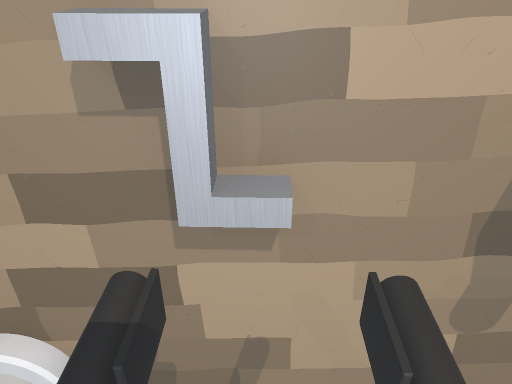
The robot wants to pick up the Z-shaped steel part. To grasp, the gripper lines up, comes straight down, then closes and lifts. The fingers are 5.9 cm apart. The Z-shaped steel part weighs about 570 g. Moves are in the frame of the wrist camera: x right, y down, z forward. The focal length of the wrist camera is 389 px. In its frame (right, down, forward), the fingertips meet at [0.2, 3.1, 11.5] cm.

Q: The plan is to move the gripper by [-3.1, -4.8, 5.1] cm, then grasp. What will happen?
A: The fingers miss it, and close on air.

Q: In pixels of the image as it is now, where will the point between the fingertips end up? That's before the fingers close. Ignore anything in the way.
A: [187, 151]

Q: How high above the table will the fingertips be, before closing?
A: 3.2 cm

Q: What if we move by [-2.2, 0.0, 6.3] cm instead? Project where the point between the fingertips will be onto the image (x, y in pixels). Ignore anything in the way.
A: [212, 258]

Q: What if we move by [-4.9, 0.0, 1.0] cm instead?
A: [109, 287]

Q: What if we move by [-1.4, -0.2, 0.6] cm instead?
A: [215, 285]

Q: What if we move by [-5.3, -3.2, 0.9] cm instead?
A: [94, 188]

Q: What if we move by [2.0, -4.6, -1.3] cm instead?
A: [339, 131]

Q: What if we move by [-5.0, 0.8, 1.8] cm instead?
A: [114, 306]

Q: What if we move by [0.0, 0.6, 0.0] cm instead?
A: [262, 314]

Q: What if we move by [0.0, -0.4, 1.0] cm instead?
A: [262, 276]
